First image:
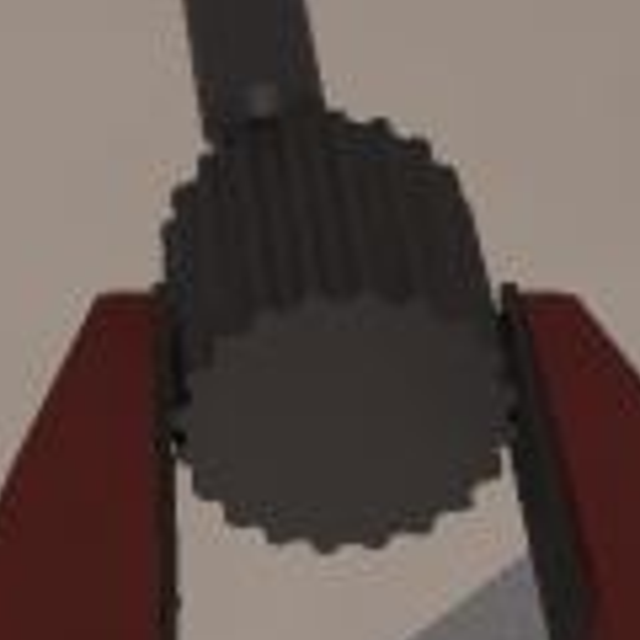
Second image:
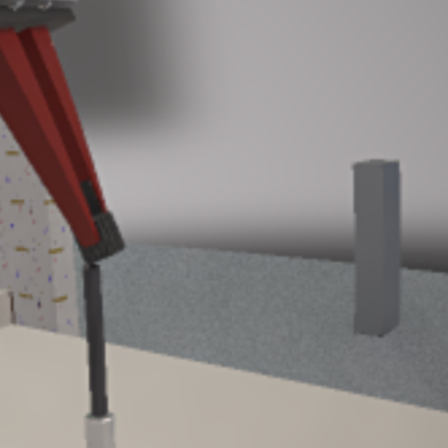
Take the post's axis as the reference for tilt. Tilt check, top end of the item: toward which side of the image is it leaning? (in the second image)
Left

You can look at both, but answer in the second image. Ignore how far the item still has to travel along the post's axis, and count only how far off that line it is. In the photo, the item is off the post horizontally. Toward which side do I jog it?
The left side

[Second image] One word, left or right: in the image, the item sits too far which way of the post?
right

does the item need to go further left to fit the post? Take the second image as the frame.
yes
